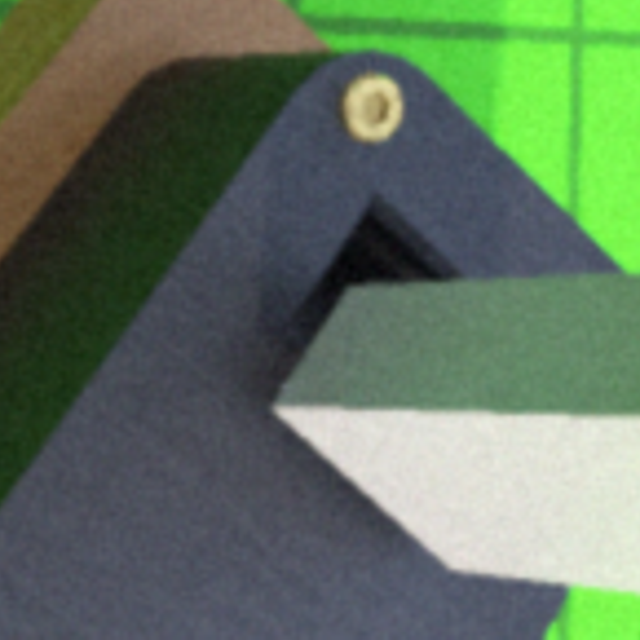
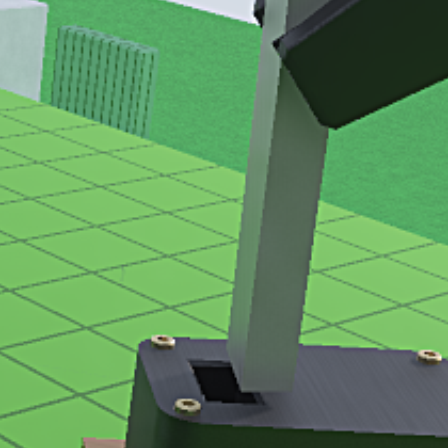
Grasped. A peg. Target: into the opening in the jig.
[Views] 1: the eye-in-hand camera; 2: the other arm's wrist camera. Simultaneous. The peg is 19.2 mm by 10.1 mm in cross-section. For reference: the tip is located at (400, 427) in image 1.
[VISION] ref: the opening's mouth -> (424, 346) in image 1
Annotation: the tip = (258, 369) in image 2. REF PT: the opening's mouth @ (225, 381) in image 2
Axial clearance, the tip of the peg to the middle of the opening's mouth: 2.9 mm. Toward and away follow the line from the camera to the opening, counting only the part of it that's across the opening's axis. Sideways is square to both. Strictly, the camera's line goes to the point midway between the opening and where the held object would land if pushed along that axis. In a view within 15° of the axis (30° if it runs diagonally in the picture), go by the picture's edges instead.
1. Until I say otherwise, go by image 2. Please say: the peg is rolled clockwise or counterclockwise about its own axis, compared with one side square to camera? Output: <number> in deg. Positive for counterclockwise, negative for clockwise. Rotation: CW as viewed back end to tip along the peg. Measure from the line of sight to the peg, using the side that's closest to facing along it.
13

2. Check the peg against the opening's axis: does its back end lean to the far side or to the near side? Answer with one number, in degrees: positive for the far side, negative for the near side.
-4

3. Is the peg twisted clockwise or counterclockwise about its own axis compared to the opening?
Clockwise

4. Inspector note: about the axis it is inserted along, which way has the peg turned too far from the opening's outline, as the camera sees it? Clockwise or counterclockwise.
clockwise

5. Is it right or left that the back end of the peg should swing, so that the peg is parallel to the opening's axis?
Right

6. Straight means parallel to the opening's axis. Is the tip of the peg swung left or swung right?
It's swung right.

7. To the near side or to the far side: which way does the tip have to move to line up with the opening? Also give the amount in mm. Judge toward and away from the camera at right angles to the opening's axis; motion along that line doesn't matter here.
1.8 mm to the near side

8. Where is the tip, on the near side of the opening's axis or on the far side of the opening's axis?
Far side
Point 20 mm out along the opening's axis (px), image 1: (584, 370)
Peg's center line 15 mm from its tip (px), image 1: (518, 432)
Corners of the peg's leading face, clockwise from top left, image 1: (349, 286), (521, 446), (452, 569), (271, 407)
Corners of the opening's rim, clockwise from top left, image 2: (191, 361), (241, 363), (260, 402), (208, 399)
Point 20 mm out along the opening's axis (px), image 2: (240, 287)
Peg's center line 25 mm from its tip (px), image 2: (273, 252)
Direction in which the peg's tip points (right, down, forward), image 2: [-0.02, 0.86, 0.52]
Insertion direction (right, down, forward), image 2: [-0.07, 0.89, 0.46]
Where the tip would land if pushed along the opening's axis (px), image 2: (256, 382)
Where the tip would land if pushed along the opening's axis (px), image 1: (379, 423)
